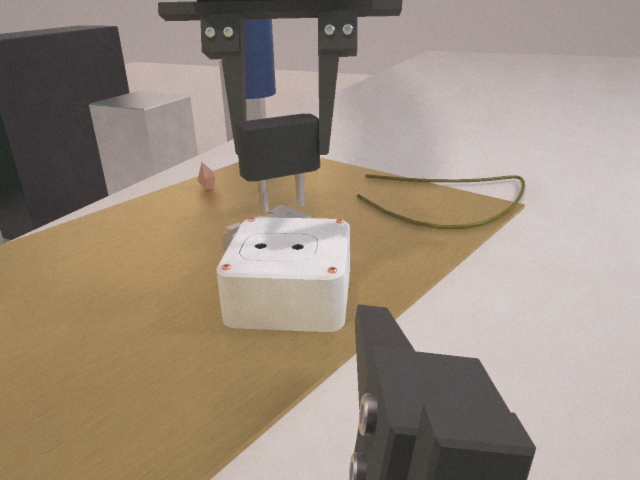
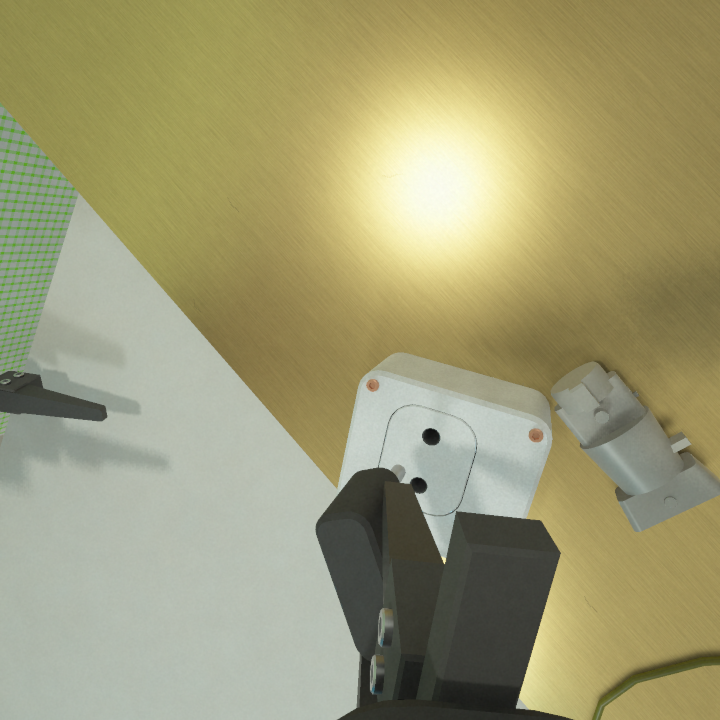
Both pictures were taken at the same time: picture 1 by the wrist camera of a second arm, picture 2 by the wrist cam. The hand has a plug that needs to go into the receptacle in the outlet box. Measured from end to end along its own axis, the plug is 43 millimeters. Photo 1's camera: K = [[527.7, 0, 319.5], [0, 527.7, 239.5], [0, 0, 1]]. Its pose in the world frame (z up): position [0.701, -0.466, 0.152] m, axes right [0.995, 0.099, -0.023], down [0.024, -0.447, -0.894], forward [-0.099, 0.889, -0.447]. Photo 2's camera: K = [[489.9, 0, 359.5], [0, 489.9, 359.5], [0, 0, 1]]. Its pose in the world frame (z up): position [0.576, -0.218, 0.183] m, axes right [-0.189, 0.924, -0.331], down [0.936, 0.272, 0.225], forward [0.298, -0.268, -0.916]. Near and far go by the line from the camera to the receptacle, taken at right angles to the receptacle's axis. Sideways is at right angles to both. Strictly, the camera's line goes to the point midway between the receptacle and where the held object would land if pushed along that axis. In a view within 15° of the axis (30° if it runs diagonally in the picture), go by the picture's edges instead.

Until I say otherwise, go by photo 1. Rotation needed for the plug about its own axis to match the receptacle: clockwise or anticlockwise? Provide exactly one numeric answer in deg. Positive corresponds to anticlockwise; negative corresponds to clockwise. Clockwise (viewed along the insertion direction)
-30.5
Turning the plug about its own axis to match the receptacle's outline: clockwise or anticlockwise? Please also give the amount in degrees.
clockwise, 30.5°
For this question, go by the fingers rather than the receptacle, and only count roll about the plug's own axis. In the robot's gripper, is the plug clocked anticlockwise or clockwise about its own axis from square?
anticlockwise
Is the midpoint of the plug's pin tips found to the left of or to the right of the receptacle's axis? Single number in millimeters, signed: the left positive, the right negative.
-3
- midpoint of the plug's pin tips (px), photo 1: [282, 208]
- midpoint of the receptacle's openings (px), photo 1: [279, 246]
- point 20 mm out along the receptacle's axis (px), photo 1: [276, 210]
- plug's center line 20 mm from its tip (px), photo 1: [280, 169]
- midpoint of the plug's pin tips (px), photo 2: [408, 499]
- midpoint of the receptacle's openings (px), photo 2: [424, 461]
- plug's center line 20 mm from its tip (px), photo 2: [390, 535]
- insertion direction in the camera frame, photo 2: [0.33, -0.23, 0.92]
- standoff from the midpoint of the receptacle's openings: 21 mm
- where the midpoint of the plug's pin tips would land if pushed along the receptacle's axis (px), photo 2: [423, 469]
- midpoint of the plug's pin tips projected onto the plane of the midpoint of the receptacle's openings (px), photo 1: [285, 246]
